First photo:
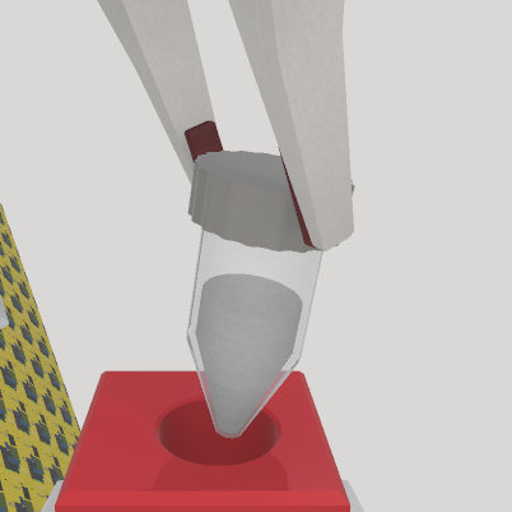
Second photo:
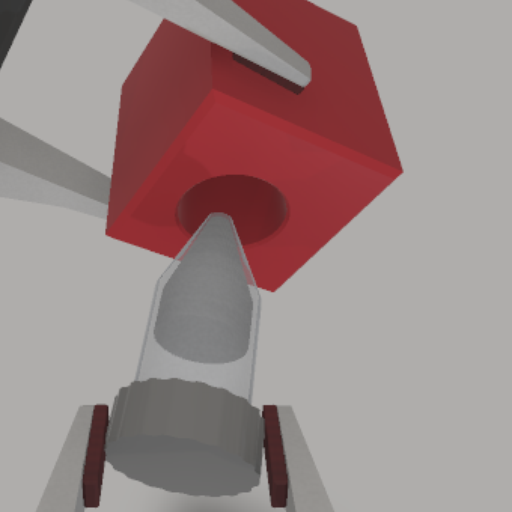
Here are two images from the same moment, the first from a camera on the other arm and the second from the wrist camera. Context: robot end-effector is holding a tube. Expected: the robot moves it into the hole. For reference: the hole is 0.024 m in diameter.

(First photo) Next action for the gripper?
Tilt the tube's tail end 8° to the left and 6° away from the viewer, pivoting on its leading end. Move the tube 2.2 mm to the left and 1.9 mm away from the viewer. Then slide it straight in.

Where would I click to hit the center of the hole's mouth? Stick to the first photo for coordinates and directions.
(217, 426)

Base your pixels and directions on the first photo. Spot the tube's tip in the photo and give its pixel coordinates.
(228, 428)

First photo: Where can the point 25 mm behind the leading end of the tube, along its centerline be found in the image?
(248, 316)

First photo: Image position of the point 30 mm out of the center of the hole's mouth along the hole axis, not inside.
(218, 283)

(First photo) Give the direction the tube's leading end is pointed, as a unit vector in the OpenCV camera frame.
[-0.13, 0.94, 0.31]

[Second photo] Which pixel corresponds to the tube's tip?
(220, 219)

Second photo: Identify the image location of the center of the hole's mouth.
(232, 214)

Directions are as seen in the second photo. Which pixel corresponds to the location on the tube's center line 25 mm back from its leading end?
(203, 320)

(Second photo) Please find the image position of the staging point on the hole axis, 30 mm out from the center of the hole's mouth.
(239, 335)

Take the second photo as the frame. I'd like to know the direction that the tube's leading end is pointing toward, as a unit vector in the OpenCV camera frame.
[0.16, -0.71, 0.69]

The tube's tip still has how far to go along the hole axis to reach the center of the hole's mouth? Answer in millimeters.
0.6 mm

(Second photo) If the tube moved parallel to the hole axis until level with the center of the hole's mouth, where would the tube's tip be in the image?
(219, 217)

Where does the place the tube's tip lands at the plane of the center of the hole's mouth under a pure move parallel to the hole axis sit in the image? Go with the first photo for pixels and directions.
(228, 431)
